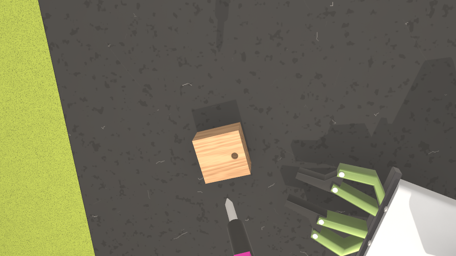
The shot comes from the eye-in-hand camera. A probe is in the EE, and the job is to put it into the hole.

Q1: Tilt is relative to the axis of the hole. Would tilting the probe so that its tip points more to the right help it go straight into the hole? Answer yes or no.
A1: yes
